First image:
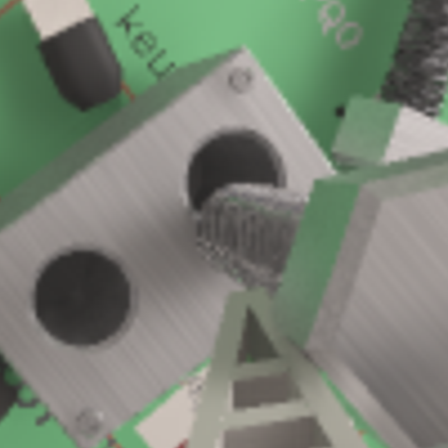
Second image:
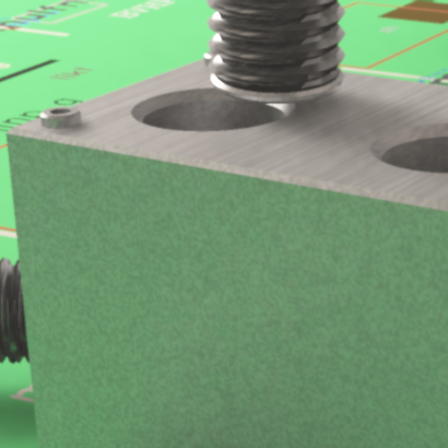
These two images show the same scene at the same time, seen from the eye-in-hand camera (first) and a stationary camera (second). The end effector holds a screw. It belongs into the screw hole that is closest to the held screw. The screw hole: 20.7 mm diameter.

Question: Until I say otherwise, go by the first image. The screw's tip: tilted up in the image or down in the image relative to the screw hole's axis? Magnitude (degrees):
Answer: Up, 1°
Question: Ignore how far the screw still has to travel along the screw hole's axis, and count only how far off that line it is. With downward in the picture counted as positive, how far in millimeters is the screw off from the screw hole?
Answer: +9.7 mm
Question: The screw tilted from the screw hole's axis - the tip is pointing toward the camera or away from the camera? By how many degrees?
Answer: Away, 4°
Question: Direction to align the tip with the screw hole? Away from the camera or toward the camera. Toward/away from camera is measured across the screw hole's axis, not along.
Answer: Toward
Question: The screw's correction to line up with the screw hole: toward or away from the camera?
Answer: Toward
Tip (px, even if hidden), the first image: (240, 228)
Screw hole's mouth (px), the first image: (234, 181)
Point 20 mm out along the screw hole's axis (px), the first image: (263, 184)
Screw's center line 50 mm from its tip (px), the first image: (305, 252)
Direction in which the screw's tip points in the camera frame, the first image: [-0.08, 0.11, 0.99]
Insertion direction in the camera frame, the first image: [-0.16, 0.12, 0.98]
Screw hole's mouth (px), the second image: (213, 108)
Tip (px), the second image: (277, 83)
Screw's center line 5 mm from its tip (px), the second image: (276, 49)
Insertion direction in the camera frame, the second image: [0.02, 0.91, 0.42]
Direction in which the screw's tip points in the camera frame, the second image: [-0.02, 0.88, 0.48]
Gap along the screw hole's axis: 2.5 mm
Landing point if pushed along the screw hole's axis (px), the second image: (277, 100)
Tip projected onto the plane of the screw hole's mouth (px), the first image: (236, 228)
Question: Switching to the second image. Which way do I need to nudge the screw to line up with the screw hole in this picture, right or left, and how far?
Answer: Left, 9.4 mm
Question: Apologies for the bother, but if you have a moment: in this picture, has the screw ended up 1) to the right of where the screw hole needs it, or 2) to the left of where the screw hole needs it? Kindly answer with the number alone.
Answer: 1
